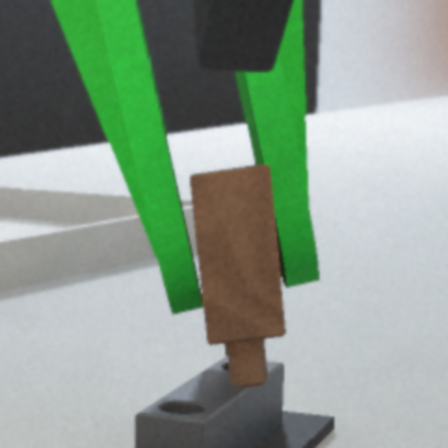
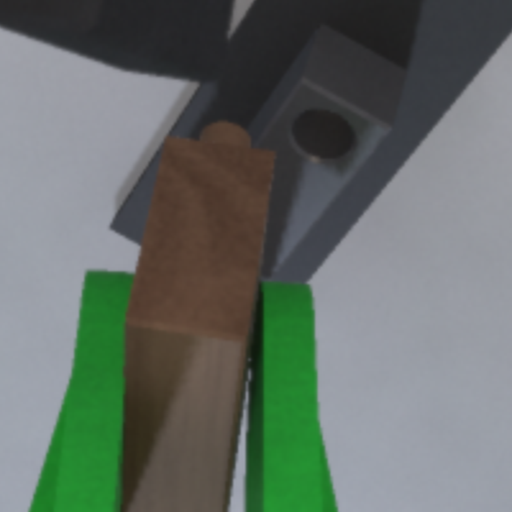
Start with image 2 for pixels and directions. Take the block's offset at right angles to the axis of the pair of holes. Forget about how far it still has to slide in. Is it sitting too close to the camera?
No
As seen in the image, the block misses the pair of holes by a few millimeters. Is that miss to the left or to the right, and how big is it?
To the left, 4.2 mm
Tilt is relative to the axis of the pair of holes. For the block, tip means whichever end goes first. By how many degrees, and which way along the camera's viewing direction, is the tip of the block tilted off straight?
4.0° toward the camera
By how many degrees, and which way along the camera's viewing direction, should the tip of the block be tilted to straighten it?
4.0° away from the camera
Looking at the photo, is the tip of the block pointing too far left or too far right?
It's pointing too far left.
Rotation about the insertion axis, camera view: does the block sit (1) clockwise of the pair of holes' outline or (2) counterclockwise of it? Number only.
2
